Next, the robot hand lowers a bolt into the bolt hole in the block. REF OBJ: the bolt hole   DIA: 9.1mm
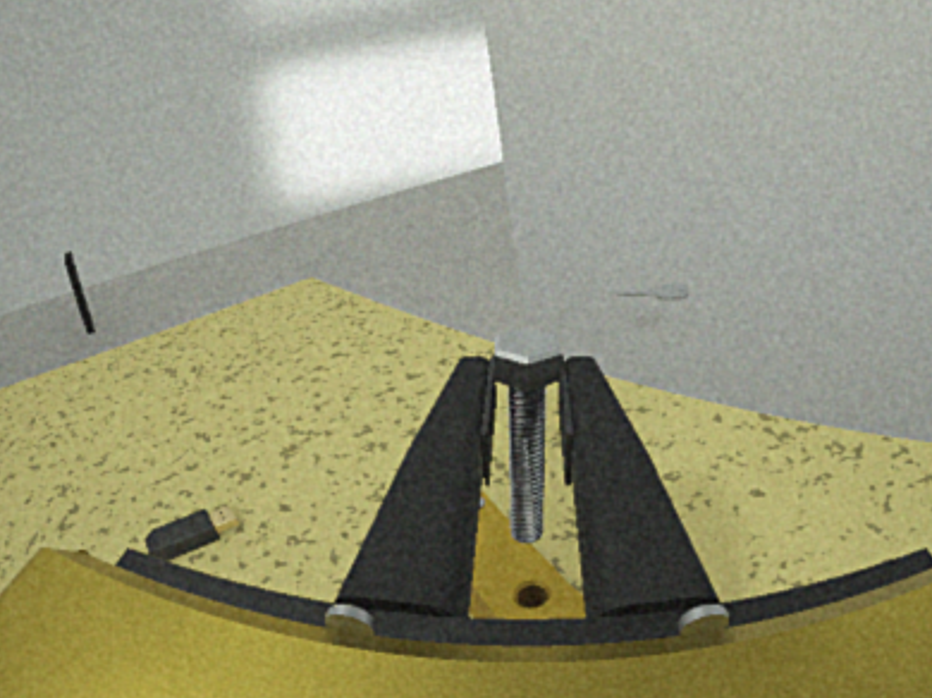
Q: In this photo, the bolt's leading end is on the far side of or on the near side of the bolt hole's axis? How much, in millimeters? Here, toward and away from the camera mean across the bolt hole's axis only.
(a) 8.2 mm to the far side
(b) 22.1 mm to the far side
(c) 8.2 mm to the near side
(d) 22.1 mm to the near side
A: c
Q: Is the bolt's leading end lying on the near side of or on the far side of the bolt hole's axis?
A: near side
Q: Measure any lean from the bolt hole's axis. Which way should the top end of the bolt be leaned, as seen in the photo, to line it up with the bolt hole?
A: Left
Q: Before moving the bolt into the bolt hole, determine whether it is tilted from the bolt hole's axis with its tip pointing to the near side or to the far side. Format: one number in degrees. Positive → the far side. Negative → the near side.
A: 1
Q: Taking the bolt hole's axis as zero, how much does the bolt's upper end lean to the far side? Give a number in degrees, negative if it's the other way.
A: -1
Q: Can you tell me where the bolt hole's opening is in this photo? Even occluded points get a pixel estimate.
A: (531, 594)
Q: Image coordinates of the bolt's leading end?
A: (527, 533)
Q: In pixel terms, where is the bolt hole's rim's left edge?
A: (516, 596)
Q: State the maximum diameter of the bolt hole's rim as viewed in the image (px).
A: 31 px
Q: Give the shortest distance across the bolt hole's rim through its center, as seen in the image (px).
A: 23 px
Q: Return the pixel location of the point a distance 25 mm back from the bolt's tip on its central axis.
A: (527, 458)
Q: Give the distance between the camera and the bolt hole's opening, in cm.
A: 17.4 cm
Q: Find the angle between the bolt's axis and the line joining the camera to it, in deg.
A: 42°
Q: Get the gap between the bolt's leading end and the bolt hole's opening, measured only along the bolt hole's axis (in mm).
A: 37.2 mm
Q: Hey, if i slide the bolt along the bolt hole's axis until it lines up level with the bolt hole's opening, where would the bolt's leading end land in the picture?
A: (544, 613)
